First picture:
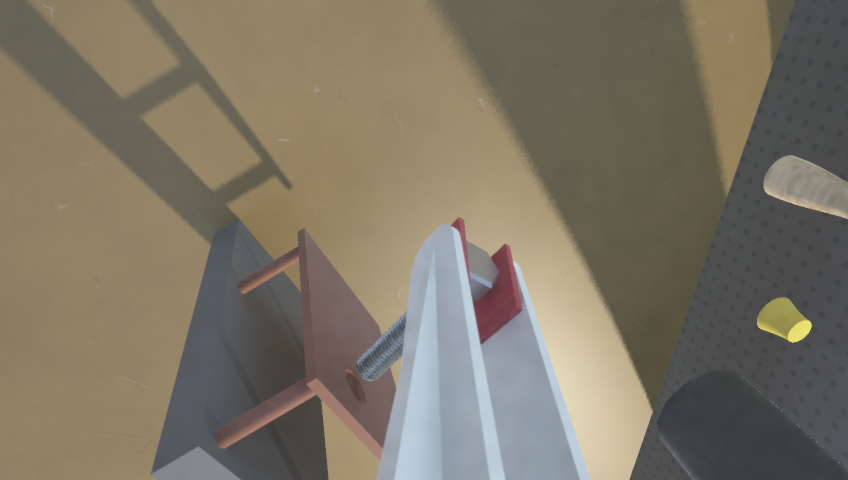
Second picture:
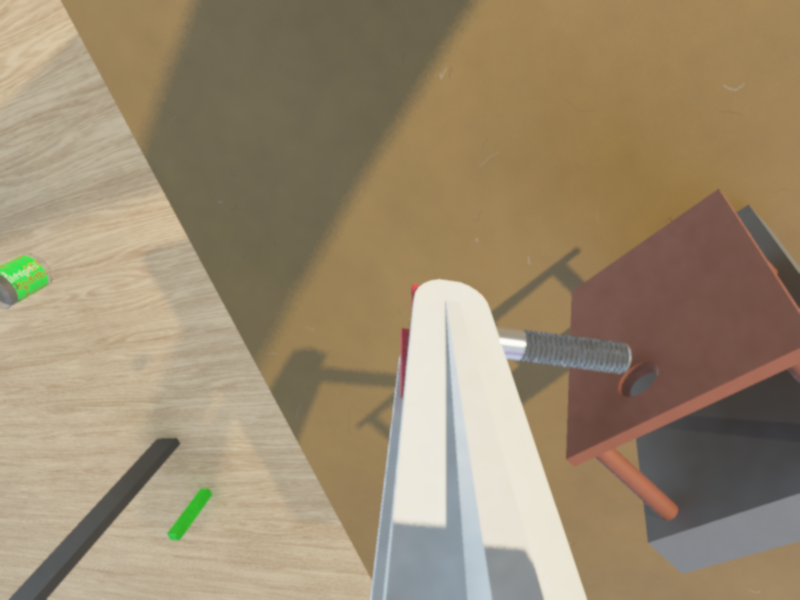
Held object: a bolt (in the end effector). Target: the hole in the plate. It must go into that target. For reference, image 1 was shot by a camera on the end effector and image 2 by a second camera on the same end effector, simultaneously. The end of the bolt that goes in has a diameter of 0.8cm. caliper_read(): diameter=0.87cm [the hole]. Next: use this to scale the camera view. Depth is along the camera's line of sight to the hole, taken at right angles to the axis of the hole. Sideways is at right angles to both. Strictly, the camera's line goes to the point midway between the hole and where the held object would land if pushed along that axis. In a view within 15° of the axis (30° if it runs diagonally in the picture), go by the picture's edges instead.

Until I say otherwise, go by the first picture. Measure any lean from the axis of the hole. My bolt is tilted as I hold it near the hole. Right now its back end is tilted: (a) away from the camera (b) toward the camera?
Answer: b

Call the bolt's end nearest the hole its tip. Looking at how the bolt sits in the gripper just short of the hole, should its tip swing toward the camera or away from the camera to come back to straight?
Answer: Its tip should swing 33.0° toward the camera.

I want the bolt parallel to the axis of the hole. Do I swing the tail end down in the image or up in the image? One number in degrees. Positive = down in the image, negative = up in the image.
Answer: 9.4

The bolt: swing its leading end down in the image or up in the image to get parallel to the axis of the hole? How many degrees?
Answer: up, 9.4°

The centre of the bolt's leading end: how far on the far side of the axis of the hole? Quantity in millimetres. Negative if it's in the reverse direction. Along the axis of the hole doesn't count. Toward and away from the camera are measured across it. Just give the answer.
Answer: 2.6

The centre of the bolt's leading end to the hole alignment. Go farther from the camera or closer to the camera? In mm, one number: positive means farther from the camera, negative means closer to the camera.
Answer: -2.6
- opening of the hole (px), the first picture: (355, 386)
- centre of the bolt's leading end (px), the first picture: (367, 369)
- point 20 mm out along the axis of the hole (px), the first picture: (416, 351)
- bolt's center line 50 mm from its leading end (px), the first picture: (476, 263)
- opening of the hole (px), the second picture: (637, 378)
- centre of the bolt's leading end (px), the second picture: (623, 358)
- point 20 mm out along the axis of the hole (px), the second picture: (581, 324)
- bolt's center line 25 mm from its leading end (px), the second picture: (526, 345)
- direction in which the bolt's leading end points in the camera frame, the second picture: [0.98, 0.13, 0.11]
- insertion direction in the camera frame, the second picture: [0.73, 0.66, 0.15]
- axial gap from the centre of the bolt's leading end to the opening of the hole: 4.5 mm
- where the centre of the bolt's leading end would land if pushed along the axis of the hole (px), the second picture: (635, 370)
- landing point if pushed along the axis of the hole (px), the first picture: (353, 377)

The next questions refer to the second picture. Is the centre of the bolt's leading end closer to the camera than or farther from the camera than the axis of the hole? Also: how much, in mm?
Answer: farther, 3.5 mm
